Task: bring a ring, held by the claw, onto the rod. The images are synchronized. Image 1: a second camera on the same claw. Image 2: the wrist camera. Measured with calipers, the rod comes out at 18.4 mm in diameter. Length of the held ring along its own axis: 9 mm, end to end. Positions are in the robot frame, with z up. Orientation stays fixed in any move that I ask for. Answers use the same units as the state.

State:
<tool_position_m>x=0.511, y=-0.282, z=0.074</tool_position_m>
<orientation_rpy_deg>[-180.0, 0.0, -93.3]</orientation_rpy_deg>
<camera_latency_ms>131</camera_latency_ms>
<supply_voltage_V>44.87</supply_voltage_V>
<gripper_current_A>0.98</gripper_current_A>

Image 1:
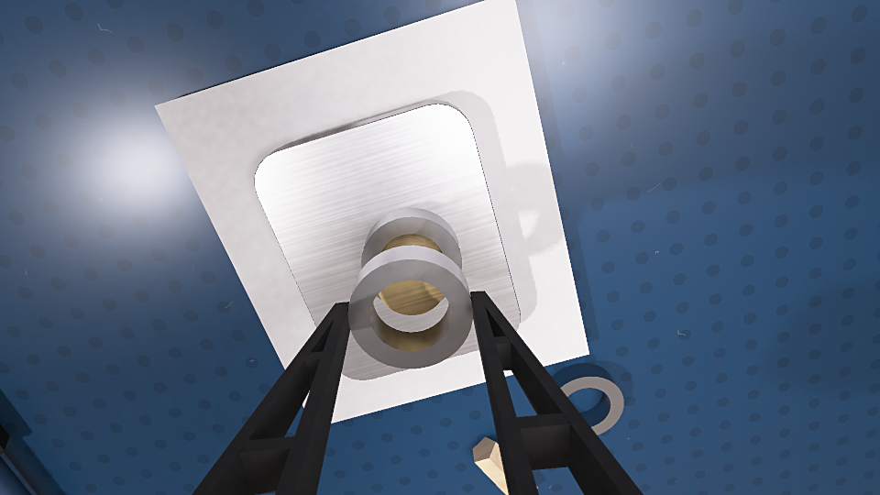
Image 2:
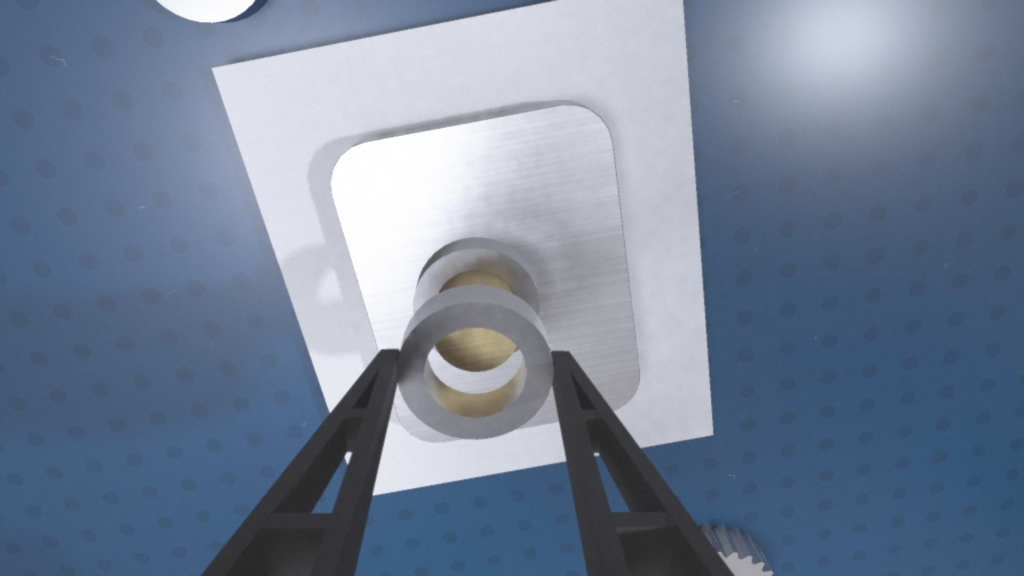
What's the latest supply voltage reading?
44.87 V
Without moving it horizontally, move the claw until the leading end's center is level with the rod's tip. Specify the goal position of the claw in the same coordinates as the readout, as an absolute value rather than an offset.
x=0.511, y=-0.282, z=0.066
